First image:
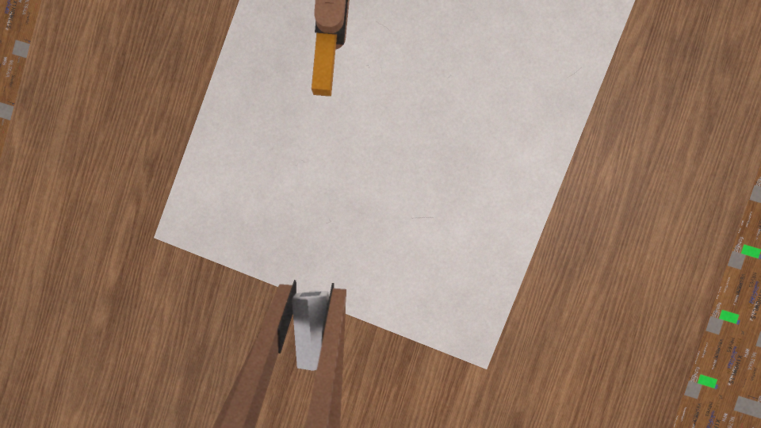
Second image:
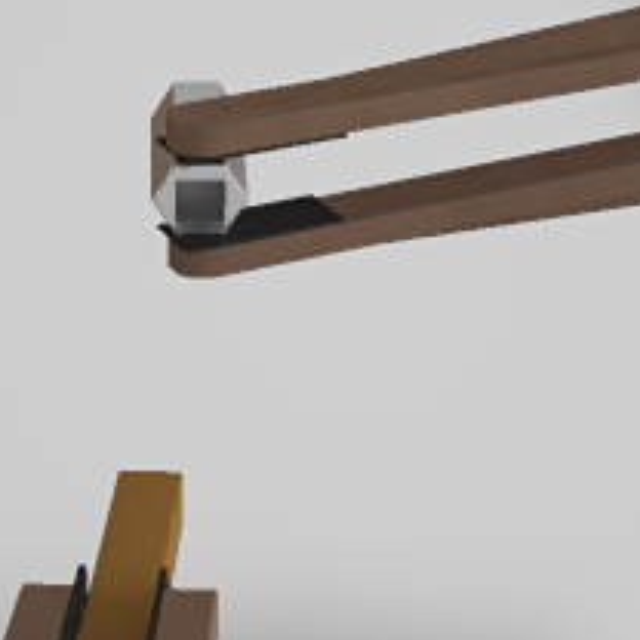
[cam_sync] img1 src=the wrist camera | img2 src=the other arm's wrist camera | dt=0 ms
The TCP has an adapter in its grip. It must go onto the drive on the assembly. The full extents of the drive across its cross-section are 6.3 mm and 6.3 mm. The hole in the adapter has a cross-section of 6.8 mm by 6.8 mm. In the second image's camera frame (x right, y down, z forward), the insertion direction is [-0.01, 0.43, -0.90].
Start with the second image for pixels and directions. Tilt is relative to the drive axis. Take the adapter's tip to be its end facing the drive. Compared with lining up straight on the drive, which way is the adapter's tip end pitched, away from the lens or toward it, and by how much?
Away from the lens, 7.1°

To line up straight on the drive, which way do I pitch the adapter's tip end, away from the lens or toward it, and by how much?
Toward the lens, 7.1°

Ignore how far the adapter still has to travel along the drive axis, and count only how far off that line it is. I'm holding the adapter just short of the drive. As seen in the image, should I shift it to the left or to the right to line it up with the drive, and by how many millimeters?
To the right, 1.9 mm

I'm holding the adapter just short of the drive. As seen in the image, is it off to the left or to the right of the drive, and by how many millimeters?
To the left, 1.9 mm

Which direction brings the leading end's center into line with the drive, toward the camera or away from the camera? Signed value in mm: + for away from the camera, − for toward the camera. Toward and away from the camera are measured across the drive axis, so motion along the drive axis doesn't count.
2.0

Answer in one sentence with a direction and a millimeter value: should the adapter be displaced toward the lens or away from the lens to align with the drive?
It should be displaced 2.0 mm away from the lens.

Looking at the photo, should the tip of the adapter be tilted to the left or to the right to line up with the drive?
To the left.

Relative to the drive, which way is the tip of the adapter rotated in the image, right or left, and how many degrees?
Right, 8.1 degrees
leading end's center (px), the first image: [310, 294]
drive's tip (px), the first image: [321, 92]
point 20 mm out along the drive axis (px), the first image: [316, 149]
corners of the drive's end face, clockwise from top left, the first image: [311, 88], [329, 89], [331, 96], [313, 95]
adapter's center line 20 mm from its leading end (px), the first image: [315, 353]
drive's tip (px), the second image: [151, 498]
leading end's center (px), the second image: [200, 201]
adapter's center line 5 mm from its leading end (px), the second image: [199, 181]
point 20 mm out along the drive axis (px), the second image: [172, 397]
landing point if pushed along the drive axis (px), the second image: [135, 477]
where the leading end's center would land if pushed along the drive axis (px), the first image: [328, 94]
